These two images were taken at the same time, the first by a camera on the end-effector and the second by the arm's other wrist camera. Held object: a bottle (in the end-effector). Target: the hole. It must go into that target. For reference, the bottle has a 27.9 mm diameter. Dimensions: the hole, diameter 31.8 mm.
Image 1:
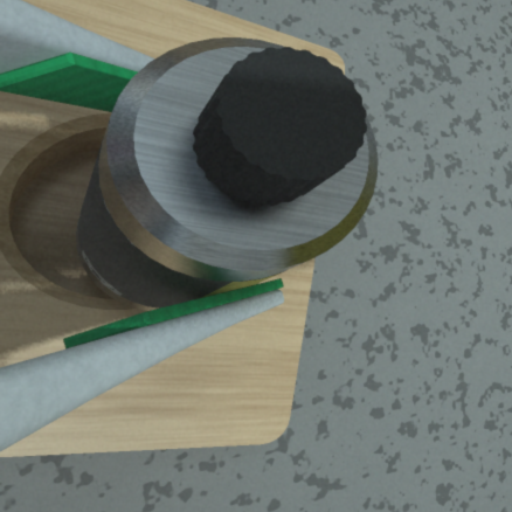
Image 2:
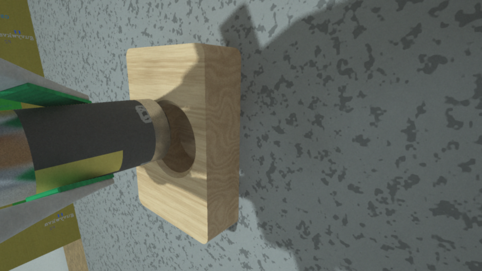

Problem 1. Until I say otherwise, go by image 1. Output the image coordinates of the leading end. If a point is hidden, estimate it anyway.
[176, 234]
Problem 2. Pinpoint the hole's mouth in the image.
[131, 207]
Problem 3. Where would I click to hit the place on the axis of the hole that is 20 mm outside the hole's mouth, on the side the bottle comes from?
[147, 181]
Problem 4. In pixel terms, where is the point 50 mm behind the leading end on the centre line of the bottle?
[245, 164]
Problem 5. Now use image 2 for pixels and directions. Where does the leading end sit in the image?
[155, 129]
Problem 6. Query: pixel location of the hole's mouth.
[169, 139]
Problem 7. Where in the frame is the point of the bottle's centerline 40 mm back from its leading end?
[48, 149]
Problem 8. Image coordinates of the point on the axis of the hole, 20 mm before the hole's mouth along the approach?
[125, 150]
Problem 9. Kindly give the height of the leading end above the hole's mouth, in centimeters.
0.20 cm
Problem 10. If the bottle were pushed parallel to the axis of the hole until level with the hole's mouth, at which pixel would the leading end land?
[159, 128]
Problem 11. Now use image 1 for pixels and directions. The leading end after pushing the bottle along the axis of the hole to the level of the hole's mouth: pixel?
[174, 236]
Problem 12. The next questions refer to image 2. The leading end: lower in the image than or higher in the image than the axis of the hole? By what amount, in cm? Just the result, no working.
Higher, 0.60 cm
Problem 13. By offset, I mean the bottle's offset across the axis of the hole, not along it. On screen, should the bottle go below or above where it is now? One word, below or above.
below
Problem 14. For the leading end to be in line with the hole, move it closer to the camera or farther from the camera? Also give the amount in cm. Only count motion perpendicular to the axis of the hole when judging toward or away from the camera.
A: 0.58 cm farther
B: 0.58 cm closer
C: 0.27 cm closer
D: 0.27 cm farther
B
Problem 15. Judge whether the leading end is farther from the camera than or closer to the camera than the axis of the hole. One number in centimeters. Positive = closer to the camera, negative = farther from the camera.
-0.58
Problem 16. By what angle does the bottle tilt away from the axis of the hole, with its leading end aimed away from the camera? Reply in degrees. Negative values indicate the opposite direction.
0
